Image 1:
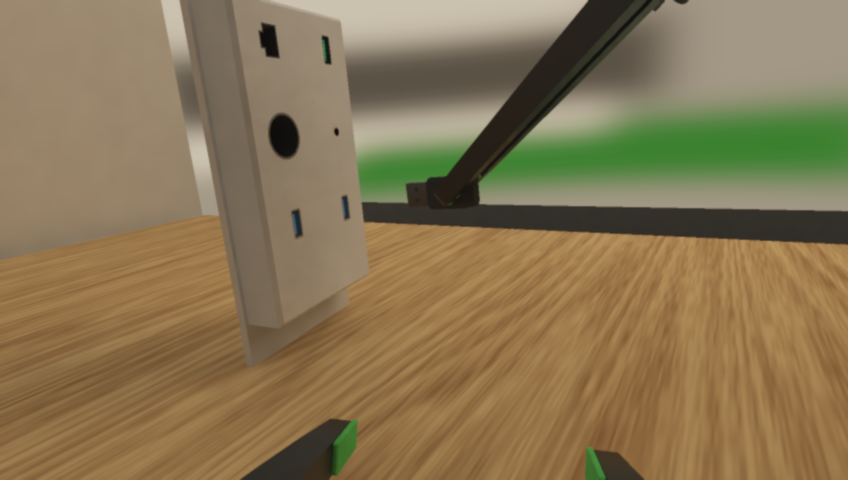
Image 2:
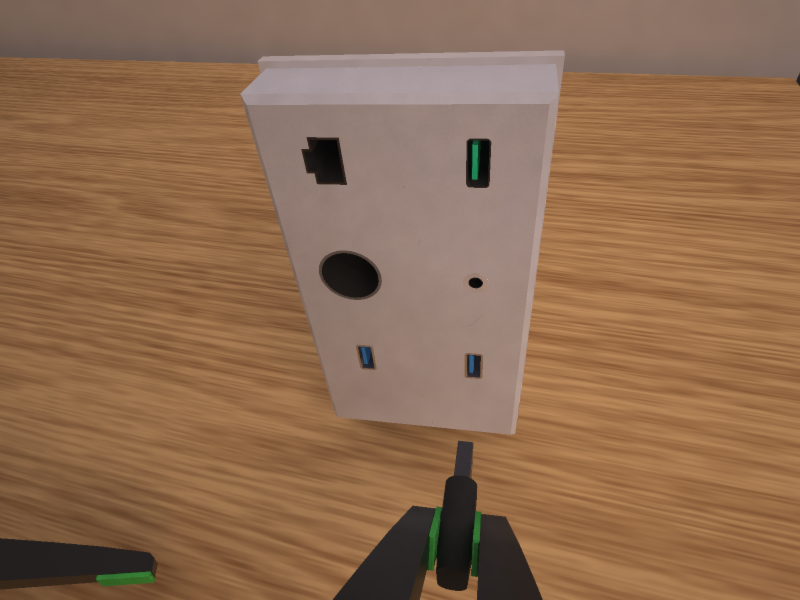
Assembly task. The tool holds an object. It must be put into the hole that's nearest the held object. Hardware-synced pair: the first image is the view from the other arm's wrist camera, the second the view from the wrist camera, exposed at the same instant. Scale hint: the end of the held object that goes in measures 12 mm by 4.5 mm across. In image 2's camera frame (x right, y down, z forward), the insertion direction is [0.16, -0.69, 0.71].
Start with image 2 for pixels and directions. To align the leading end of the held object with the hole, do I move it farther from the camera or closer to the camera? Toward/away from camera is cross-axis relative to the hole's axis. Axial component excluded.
farther
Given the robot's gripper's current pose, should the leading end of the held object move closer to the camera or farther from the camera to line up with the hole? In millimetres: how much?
6 mm farther
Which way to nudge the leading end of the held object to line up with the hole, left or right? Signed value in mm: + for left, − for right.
0
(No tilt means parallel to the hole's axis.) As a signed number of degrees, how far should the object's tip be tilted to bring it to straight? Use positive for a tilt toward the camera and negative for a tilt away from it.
+2°
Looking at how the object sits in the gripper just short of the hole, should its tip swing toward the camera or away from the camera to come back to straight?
Its tip should swing 2° toward the camera.
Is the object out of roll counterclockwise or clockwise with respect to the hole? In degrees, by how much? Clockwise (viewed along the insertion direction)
0 degrees
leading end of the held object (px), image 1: (408, 194)
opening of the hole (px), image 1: (345, 207)
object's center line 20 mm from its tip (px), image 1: (445, 192)
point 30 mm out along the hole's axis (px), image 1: (394, 207)
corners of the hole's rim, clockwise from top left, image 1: (341, 197), (346, 195), (349, 218), (344, 219)
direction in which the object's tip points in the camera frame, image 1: [-0.90, 0.01, 0.44]
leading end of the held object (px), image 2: (465, 452)
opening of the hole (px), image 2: (473, 366)
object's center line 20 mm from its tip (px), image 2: (458, 516)
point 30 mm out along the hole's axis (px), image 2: (466, 438)
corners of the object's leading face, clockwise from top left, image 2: (458, 439), (473, 441), (472, 464), (458, 462)
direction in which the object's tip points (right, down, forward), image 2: [0.17, -0.66, 0.73]
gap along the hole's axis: 39 mm
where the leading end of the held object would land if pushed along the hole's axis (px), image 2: (474, 354)
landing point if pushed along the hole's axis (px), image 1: (344, 195)
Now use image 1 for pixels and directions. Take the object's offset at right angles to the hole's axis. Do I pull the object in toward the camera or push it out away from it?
Push it out away from the camera, 1 mm.
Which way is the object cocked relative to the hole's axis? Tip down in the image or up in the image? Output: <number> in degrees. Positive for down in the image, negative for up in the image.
2
